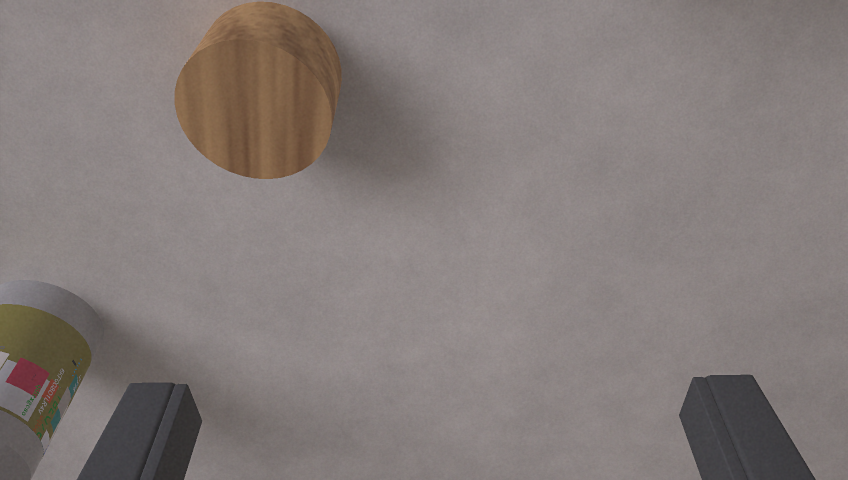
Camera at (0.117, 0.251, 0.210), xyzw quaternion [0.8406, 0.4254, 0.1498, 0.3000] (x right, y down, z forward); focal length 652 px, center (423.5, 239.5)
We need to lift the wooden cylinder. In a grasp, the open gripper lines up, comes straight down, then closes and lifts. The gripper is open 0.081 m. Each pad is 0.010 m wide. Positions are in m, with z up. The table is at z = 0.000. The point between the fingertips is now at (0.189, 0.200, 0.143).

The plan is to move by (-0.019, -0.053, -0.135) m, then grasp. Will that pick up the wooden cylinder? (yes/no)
yes

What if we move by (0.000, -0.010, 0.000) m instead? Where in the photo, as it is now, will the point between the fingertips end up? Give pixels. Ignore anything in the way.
(390, 420)

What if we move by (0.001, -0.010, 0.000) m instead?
(395, 420)

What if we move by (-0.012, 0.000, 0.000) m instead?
(394, 360)

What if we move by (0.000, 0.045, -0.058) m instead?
(608, 92)

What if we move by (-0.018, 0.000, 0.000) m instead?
(368, 338)

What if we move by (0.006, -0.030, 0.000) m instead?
(324, 472)

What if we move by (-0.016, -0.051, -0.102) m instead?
(268, 158)
